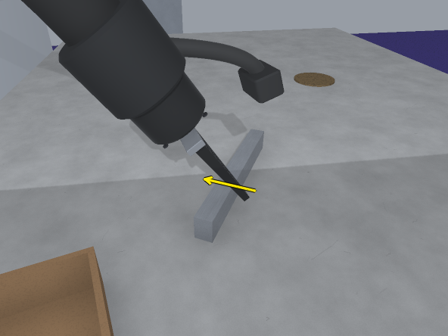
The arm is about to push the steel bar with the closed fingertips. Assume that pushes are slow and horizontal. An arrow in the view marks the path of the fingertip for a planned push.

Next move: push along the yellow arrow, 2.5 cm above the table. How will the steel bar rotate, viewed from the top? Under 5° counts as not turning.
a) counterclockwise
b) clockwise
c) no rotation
b
